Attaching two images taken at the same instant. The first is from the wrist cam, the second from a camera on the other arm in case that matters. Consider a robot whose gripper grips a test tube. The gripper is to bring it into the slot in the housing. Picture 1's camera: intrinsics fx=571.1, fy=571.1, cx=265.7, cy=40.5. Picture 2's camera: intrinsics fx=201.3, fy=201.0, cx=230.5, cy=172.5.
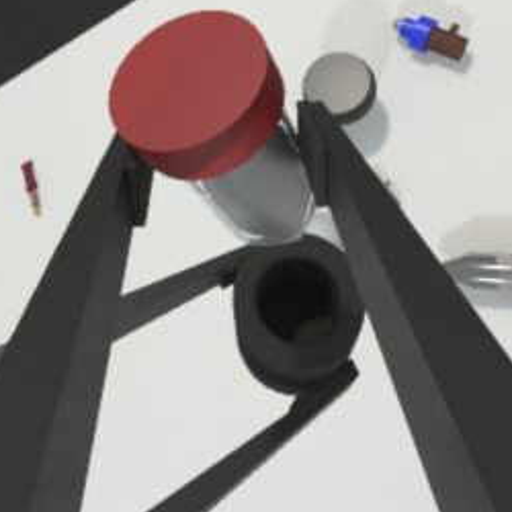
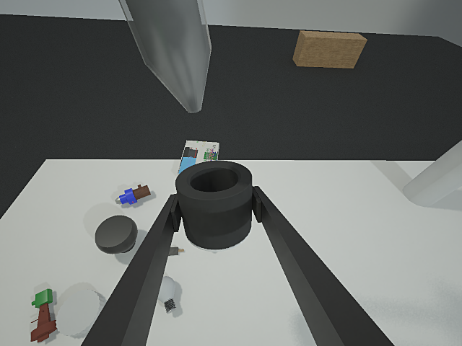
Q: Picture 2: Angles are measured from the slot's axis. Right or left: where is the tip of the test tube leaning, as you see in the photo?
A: right
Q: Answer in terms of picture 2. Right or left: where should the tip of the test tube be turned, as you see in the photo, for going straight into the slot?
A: left
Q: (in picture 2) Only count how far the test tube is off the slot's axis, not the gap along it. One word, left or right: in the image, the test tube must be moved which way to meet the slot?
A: right
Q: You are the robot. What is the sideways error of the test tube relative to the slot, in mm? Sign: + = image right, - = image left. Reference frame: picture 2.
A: -6 mm
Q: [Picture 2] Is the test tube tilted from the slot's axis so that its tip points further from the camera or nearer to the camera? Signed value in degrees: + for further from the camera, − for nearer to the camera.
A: +16
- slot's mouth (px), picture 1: (299, 295)
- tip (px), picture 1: (294, 229)
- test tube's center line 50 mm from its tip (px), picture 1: (227, 134)
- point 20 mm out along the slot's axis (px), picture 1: (302, 270)
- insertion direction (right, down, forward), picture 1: [-0.01, 0.68, 0.74]
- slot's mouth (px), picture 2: (214, 176)
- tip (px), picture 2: (194, 109)
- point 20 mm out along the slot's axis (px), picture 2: (210, 140)
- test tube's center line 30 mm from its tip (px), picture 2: (170, 28)
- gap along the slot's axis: 35 mm
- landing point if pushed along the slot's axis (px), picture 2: (202, 177)
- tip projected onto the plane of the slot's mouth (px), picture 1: (289, 278)
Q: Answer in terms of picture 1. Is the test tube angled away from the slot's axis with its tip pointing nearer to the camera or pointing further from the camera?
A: further
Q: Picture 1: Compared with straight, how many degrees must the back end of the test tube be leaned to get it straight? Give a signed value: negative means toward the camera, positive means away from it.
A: +5°
